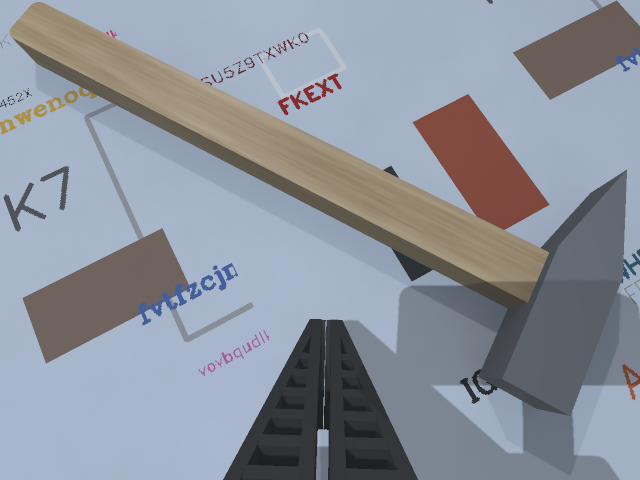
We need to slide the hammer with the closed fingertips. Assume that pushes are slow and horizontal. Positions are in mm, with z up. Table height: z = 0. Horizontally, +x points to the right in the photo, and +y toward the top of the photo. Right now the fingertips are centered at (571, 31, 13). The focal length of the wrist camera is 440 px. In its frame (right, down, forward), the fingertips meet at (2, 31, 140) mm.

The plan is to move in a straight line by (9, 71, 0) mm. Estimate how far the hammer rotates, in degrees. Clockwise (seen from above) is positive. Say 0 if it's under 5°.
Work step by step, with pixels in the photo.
The push goes from (325, 336) to (350, 137).
In the photo, it goes mostly up.
The center of mass is at (508, 276). Projected to the push's height, it's at (512, 274).
The push's line passes left of the center of mass.
Pushing up, left of the center of mass, turns it clockwise.
Answer: 20
